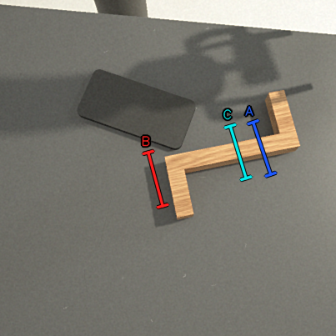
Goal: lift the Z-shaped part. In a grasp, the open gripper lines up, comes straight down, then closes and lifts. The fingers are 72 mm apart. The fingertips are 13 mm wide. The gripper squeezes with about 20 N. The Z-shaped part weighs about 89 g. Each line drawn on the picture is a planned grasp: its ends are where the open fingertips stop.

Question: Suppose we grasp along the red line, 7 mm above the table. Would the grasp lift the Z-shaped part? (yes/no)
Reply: no
